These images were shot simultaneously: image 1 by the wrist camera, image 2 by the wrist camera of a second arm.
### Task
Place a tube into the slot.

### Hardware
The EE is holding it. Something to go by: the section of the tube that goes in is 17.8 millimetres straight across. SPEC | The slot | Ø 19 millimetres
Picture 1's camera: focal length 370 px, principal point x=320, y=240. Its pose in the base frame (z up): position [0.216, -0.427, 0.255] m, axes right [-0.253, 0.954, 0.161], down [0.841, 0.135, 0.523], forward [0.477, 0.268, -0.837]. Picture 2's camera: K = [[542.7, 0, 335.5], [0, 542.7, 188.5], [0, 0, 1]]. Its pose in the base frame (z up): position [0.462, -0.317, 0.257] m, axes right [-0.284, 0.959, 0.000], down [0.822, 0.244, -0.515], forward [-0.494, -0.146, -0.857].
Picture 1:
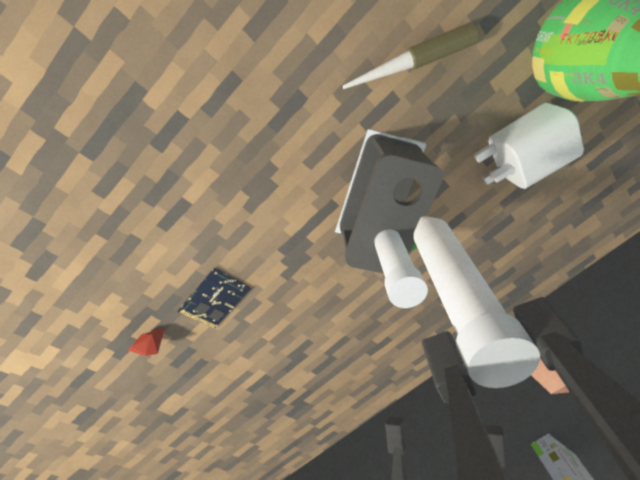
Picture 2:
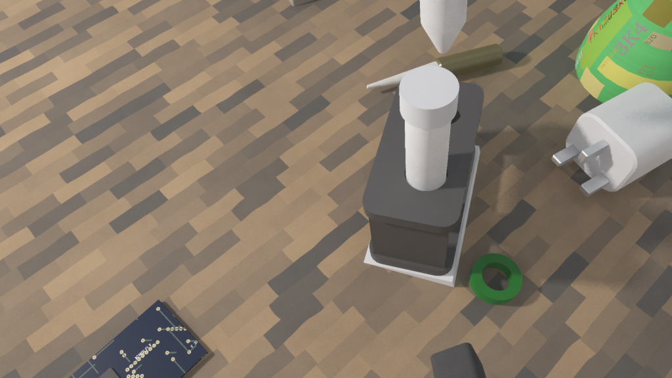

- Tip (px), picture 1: x=423, y=220
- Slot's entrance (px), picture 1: x=408, y=192
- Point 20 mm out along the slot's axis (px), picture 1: x=416, y=205
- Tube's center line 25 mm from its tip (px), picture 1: x=436, y=243
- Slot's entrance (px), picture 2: x=441, y=110
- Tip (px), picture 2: x=443, y=49
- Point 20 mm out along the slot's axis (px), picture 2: x=443, y=80
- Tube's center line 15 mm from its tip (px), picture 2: x=443, y=20
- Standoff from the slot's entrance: 38.5 mm
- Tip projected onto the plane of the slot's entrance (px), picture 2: x=439, y=110
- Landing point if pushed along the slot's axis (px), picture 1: x=406, y=192
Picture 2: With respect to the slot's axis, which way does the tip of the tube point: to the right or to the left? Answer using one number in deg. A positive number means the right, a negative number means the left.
2
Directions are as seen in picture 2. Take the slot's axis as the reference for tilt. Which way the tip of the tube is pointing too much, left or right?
It points too much to the right.
